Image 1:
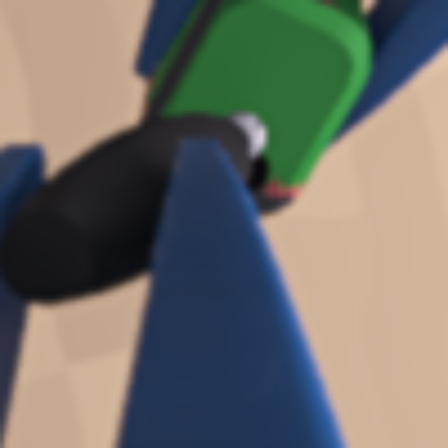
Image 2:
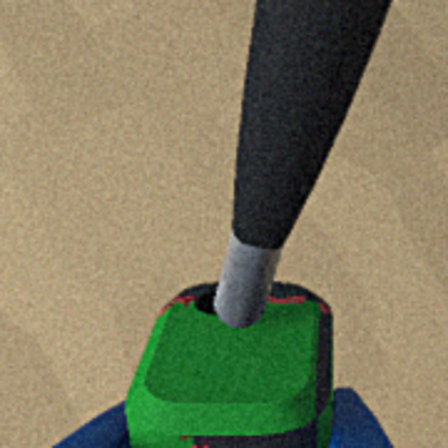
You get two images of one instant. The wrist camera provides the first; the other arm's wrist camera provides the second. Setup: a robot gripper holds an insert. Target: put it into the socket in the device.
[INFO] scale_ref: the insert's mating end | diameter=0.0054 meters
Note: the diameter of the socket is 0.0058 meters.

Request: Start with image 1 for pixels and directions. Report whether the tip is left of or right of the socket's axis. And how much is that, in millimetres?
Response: left, 0.4 mm
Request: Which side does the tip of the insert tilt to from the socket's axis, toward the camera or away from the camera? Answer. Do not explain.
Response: away
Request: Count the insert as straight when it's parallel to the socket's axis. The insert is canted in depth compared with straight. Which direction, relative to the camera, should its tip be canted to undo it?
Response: Toward the camera
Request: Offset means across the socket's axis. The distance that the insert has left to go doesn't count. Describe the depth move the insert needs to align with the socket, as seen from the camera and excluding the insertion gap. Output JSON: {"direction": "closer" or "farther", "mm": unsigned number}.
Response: {"direction": "farther", "mm": 4.9}
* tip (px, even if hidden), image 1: (241, 136)
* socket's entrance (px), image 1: (243, 170)
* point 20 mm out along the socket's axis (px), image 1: (240, 265)
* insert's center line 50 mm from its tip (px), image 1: (160, 186)
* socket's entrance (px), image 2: (221, 301)
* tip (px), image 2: (237, 312)
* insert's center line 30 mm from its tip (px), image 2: (299, 84)
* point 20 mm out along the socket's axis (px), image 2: (207, 133)
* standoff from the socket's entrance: 1.0 mm
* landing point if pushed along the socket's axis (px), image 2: (238, 320)
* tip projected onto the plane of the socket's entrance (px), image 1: (241, 132)
